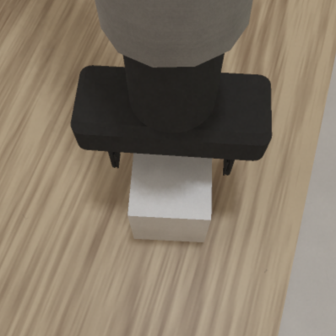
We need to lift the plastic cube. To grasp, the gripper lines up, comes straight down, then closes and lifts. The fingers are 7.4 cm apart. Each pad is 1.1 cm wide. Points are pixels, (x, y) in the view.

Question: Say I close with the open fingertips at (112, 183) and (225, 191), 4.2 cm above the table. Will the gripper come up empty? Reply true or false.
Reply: false
